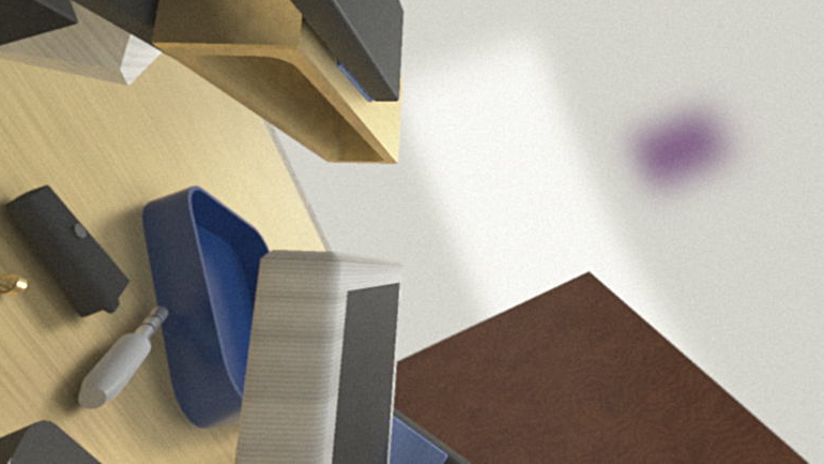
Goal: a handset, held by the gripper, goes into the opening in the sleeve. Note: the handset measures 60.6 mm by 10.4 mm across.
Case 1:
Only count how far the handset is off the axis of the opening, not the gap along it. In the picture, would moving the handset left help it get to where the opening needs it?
Yes

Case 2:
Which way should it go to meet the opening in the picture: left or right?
Left

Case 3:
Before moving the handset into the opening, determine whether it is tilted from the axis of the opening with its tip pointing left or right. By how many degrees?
1° right

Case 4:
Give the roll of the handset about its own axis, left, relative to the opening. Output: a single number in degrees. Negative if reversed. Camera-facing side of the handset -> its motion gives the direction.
-2

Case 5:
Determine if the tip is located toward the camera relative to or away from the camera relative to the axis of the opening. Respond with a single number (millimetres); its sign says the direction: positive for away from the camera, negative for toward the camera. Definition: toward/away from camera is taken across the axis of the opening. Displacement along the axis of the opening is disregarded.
-5.8

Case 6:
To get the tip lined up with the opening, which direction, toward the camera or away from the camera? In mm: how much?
5.8 mm away

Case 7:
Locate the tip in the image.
(355, 257)

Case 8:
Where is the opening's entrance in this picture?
(317, 125)

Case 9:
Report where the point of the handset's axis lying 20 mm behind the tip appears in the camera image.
(345, 369)

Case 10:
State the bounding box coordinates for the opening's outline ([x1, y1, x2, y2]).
[182, 54, 386, 162]

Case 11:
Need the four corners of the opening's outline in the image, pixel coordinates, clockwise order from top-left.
(182, 54), (286, 56), (386, 162), (333, 160)

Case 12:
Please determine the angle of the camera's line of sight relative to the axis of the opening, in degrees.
74

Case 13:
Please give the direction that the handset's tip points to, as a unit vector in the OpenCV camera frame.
[0.04, -0.98, 0.20]

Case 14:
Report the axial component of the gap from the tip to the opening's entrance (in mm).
26.4

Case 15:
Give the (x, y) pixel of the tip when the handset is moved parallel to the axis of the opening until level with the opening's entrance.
(366, 123)

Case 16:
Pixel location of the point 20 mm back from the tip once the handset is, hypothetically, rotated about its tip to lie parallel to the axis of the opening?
(346, 369)

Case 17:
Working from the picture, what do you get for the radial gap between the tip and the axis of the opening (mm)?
11.0
